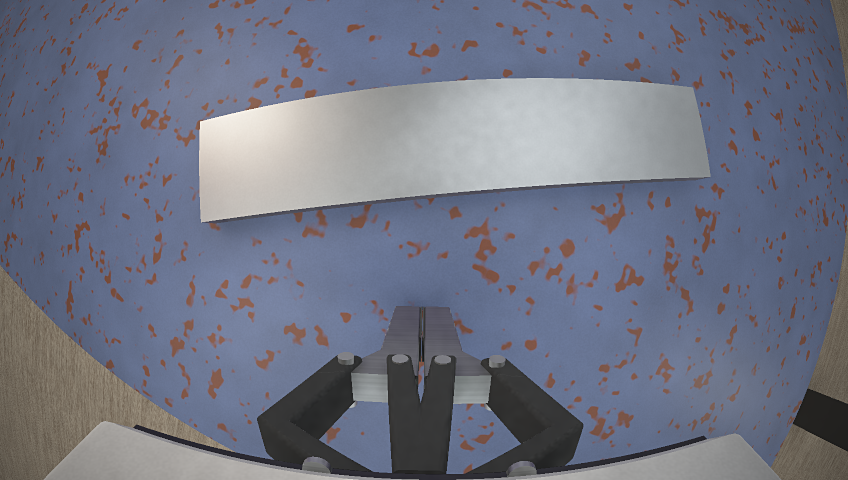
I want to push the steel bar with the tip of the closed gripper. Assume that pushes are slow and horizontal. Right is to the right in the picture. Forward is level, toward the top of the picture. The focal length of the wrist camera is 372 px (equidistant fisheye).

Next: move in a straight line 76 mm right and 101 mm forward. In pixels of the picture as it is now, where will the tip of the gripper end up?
(593, 80)

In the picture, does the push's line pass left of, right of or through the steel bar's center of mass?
Right of it

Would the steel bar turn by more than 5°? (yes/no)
yes

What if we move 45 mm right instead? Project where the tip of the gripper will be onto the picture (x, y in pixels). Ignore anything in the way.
(533, 315)
